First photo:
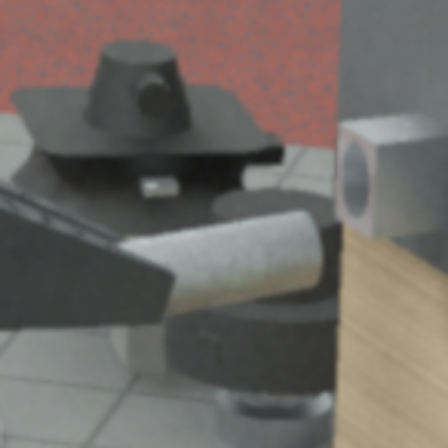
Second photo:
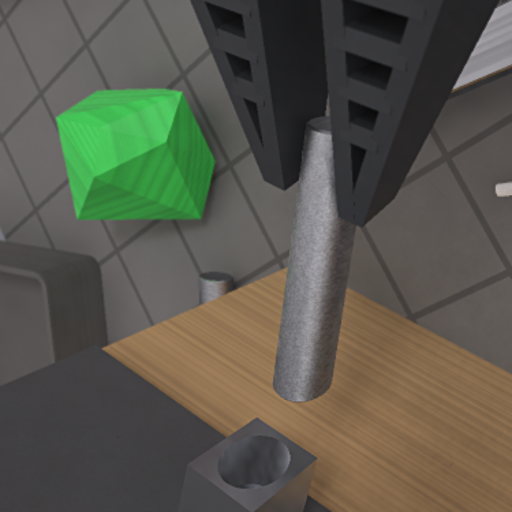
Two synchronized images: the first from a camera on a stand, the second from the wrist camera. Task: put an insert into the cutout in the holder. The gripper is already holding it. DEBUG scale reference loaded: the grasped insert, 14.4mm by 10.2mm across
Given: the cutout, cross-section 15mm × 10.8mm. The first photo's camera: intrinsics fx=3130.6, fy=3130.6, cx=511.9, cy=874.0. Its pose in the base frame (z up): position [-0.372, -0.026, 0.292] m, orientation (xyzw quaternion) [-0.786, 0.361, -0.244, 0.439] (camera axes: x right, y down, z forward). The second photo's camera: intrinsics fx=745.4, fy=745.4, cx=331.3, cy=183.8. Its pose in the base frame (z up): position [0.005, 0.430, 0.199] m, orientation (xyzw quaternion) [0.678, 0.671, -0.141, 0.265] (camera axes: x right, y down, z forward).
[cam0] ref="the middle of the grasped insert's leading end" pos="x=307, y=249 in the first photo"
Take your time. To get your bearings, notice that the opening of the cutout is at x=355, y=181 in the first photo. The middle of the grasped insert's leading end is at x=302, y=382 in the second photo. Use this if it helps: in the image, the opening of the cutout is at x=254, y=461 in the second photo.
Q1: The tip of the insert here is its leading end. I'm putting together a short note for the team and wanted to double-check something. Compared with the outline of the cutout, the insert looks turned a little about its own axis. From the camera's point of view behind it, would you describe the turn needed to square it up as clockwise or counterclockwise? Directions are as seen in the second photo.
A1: Clockwise

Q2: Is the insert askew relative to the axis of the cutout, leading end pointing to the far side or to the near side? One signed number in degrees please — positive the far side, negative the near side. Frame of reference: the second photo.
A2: -3

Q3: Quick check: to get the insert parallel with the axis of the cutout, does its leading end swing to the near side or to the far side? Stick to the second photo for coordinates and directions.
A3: far side

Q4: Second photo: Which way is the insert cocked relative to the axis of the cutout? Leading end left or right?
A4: right

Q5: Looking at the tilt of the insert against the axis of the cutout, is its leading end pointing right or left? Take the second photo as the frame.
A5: right

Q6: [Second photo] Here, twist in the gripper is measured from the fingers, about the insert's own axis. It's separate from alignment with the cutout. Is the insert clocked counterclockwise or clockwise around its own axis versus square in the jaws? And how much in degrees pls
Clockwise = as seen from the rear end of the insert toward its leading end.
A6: counterclockwise, 13°

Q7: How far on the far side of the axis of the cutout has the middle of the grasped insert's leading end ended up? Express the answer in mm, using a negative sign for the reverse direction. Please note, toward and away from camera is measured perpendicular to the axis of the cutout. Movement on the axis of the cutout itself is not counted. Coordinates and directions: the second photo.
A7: 10.8

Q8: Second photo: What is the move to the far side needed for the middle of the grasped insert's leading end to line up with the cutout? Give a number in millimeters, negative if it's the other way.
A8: -10.8
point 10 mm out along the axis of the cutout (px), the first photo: x=309, y=186
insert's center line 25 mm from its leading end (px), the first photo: x=197, y=269
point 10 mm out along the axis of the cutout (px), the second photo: x=265, y=414
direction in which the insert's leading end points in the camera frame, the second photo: [-0.14, 0.95, 0.28]
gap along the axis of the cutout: 10.4 mm
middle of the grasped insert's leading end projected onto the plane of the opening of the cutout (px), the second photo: x=290, y=428
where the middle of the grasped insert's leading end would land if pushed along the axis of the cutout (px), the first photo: x=355, y=242
